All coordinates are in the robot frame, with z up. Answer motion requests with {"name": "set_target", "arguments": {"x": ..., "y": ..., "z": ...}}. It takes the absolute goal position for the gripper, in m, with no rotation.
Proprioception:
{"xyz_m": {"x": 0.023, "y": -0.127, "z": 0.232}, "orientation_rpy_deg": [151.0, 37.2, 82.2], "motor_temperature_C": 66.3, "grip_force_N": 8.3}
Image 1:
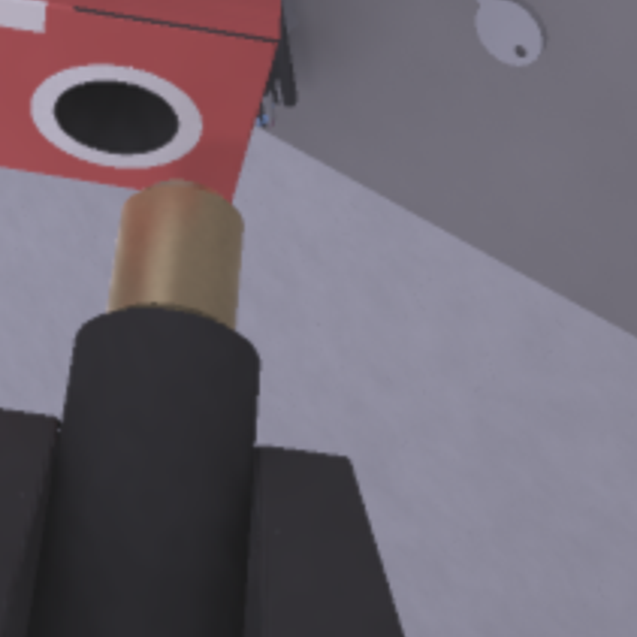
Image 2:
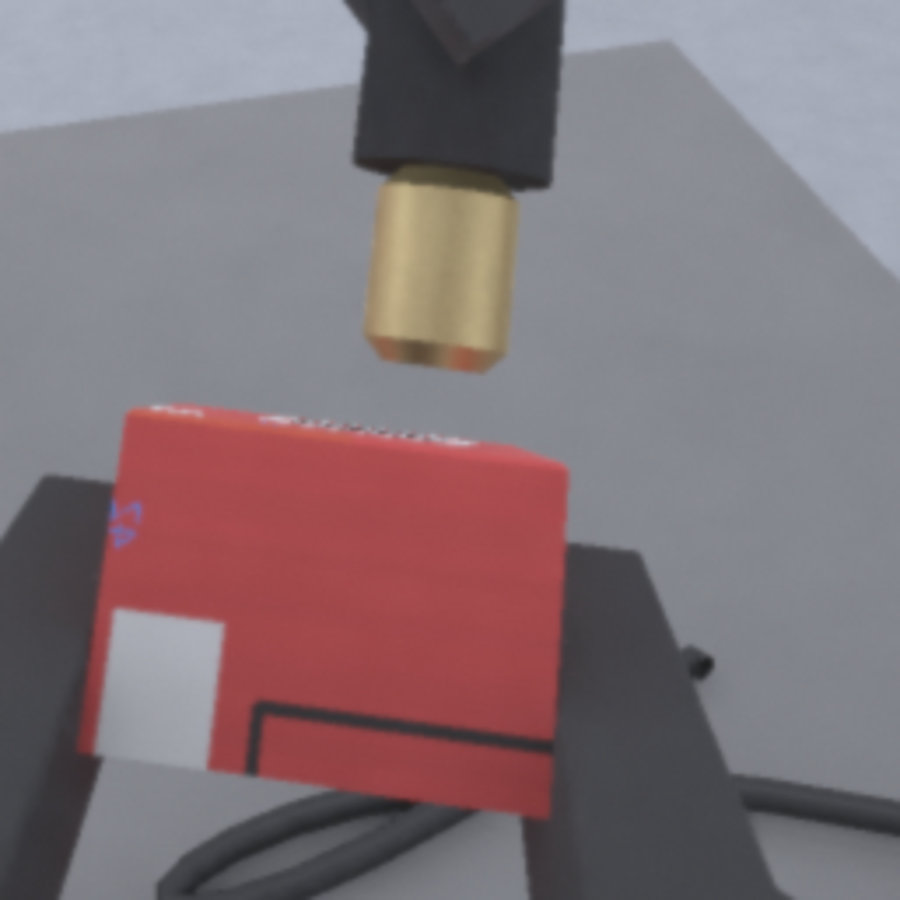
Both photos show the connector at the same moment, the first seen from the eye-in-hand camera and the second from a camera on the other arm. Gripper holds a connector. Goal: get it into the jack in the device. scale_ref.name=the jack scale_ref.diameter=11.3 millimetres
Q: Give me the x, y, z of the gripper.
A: {"x": 0.023, "y": -0.127, "z": 0.232}
